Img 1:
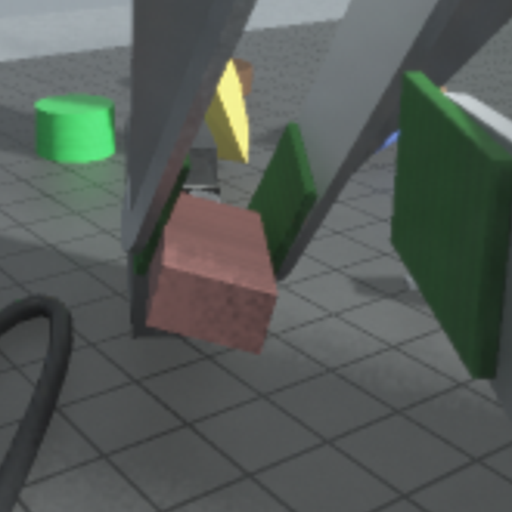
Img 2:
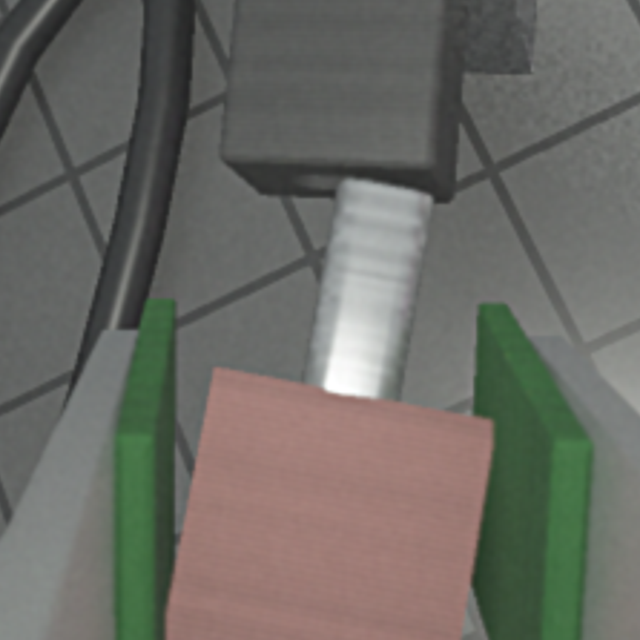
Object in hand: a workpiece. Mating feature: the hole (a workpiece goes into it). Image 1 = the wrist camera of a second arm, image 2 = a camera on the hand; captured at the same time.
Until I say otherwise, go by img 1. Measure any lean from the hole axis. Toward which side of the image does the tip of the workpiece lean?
Right
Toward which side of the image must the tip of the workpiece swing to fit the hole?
Left
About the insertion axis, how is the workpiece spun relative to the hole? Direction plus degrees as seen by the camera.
CW 15°
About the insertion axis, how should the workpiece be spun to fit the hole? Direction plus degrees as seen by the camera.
CCW 15°
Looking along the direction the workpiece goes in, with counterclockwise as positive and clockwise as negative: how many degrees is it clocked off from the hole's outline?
-15°
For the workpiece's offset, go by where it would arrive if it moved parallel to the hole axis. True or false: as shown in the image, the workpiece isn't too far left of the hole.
True
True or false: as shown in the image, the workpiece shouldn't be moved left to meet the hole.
False
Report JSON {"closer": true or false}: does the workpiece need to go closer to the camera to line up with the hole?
{"closer": false}
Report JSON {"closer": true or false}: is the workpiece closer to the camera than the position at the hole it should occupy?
{"closer": true}
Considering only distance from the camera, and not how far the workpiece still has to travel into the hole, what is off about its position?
It is too close to the camera
